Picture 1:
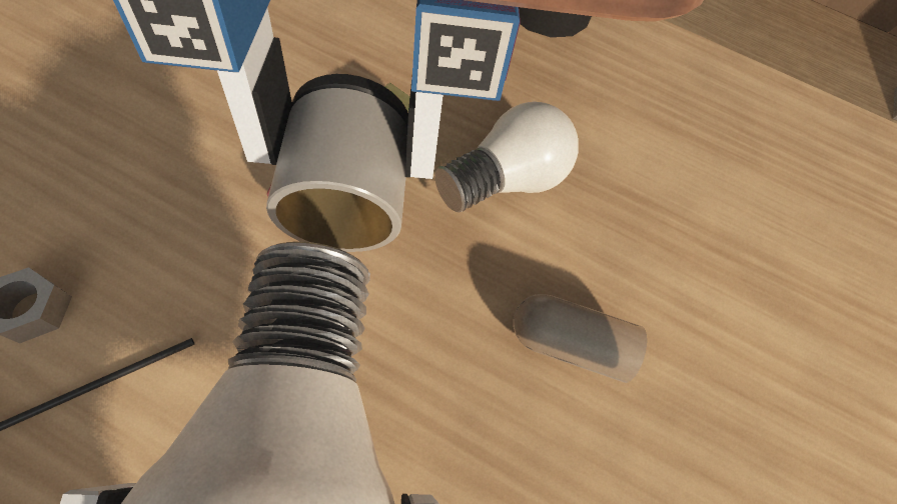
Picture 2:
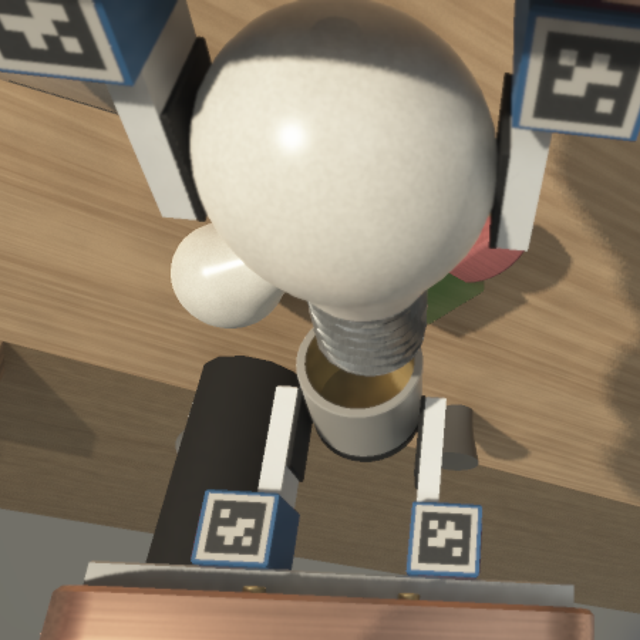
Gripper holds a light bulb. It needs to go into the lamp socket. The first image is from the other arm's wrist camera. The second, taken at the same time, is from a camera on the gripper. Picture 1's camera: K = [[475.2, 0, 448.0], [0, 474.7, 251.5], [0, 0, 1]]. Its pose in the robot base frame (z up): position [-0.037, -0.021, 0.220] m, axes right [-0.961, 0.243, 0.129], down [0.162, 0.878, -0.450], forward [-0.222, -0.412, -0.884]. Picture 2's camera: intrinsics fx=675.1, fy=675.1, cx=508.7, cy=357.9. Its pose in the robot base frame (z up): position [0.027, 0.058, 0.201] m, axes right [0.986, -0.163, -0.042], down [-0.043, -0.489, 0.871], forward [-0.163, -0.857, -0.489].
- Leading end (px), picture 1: (314, 267)
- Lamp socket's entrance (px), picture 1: (335, 221)
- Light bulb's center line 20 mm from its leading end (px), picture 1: (298, 353)
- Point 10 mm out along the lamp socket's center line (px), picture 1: (328, 259)
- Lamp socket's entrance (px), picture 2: (360, 359)
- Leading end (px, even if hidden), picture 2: (372, 329)
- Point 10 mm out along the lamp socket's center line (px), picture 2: (357, 339)
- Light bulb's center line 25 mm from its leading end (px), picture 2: (364, 269)
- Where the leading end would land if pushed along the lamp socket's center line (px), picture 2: (374, 352)
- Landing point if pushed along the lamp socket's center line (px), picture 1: (322, 225)
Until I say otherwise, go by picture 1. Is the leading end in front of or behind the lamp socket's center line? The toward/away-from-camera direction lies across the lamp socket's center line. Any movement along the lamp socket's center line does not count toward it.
Behind
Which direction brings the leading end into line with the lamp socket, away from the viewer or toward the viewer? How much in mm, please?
Toward, 3.0 mm
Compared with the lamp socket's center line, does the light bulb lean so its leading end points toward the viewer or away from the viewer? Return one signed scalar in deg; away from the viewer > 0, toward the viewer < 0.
1
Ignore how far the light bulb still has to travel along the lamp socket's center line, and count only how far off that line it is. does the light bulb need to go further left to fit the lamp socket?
no
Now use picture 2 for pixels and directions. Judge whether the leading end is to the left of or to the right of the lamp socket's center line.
Right
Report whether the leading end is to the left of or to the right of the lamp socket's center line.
Right
